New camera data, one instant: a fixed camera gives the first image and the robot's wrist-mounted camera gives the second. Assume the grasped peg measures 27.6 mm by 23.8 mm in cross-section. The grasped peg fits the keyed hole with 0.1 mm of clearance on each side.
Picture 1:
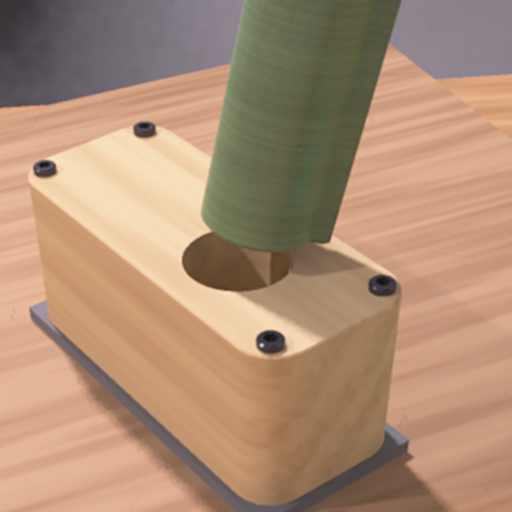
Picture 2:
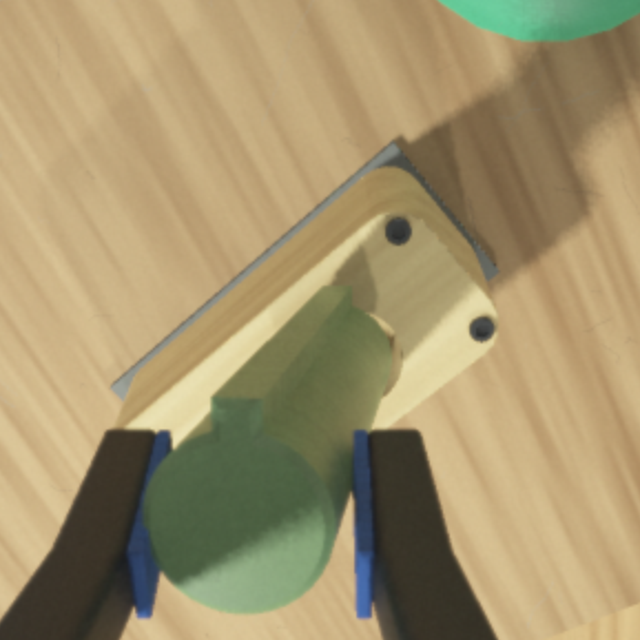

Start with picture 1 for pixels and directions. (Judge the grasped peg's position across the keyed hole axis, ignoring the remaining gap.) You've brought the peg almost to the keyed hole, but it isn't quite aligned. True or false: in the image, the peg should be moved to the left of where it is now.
True

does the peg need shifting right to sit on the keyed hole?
no

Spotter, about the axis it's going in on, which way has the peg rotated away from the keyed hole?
Clockwise

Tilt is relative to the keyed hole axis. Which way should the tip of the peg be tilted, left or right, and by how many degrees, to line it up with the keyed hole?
Right, 12 degrees

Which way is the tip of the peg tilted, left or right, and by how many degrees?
Left, 12 degrees

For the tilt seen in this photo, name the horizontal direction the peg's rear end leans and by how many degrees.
Right, 12°

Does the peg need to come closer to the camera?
Yes.

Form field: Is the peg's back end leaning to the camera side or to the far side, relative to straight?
The back end leans 6° to the far side.

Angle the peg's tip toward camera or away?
away
